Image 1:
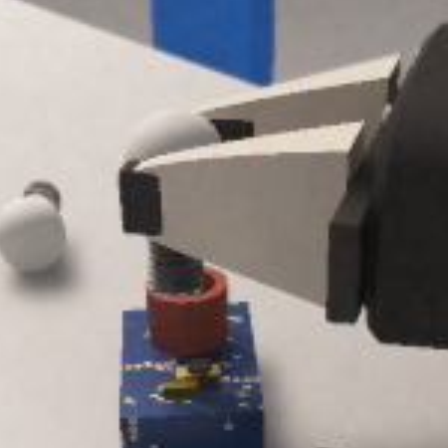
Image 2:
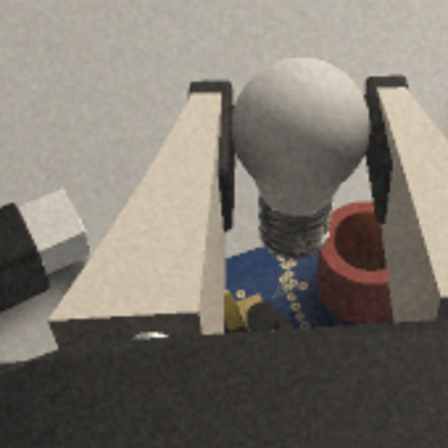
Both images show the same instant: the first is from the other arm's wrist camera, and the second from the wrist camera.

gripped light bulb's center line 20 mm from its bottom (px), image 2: [298, 162]
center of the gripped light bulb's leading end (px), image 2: [293, 232]
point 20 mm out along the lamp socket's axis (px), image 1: [183, 207]
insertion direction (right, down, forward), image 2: [-0.05, 0.77, 0.63]
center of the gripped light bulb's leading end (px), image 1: [176, 285]
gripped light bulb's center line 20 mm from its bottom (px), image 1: [175, 204]
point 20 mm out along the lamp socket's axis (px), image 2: [378, 174]
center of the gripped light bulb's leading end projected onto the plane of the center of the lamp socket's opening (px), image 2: [293, 254]
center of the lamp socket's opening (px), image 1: [186, 283]
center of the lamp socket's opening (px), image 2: [369, 240]

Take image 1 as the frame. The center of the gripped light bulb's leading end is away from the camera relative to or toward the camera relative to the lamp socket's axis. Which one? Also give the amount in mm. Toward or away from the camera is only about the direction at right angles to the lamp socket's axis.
16 mm toward

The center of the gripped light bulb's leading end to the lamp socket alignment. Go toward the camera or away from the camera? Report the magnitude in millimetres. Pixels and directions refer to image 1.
16 mm away
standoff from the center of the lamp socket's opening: 7 mm
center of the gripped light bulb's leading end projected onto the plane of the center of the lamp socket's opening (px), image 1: [177, 313]

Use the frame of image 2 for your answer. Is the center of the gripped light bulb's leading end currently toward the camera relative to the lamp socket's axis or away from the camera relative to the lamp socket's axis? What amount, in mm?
5 mm toward

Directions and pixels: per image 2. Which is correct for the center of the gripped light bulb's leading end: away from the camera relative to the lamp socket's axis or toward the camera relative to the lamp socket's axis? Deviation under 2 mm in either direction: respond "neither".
toward

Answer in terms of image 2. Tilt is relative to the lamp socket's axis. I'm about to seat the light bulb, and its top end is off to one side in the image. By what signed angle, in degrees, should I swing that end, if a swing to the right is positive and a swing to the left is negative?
-2.0°
